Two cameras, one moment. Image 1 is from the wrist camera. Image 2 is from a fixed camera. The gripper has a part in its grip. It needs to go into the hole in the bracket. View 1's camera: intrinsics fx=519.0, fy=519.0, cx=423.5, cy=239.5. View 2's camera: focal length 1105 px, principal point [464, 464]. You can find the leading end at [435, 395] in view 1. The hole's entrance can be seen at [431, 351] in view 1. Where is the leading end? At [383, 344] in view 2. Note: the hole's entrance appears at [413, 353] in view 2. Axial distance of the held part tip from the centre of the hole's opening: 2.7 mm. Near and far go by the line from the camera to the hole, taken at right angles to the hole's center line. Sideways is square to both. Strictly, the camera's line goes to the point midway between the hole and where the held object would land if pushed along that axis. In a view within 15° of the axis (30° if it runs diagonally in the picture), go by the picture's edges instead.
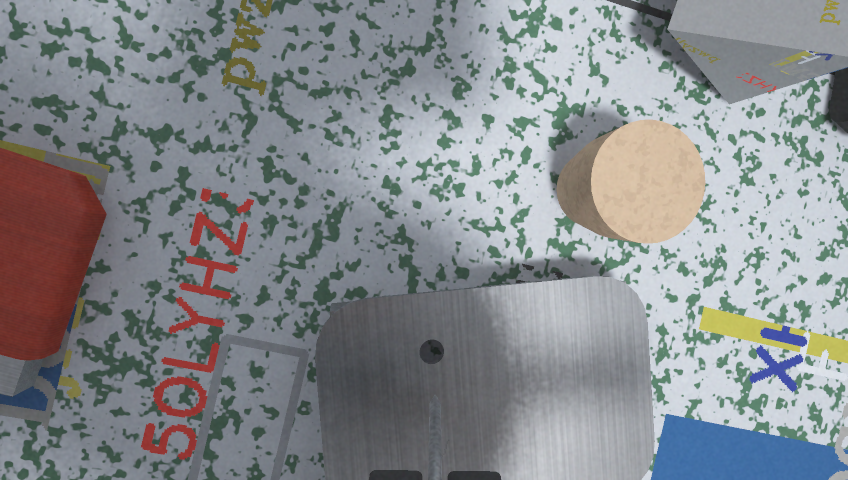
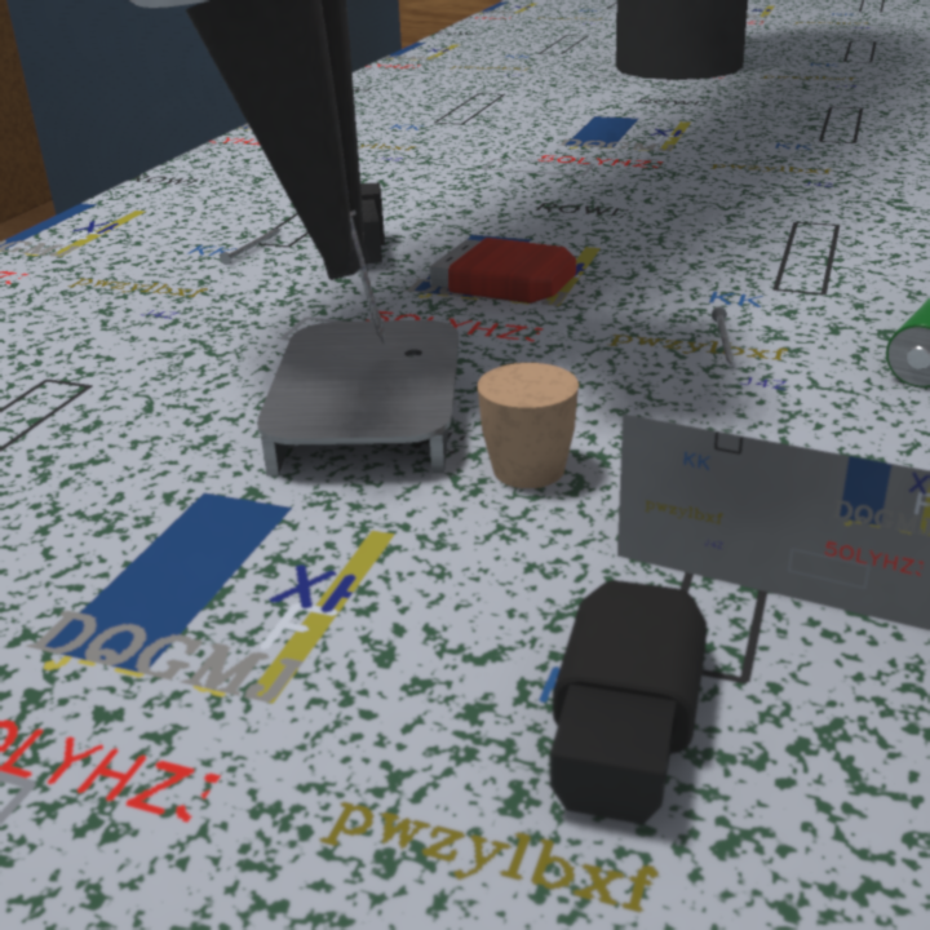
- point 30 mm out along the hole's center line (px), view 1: [466, 402]
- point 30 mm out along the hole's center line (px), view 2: [406, 247]
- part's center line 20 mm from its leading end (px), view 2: [363, 272]
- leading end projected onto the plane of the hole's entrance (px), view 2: [384, 353]
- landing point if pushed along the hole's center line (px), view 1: [432, 390]
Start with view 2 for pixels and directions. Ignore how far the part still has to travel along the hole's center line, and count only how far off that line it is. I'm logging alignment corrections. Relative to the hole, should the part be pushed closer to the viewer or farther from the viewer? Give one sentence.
It should be pushed closer to the viewer.
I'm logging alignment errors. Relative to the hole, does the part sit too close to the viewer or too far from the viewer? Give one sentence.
It sits too far from the viewer.
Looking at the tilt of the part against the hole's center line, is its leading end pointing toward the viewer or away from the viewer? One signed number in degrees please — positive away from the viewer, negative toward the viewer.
-12
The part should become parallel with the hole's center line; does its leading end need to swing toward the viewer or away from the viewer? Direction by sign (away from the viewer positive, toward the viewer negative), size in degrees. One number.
12
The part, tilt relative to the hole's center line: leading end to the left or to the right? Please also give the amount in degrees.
right, 11 degrees
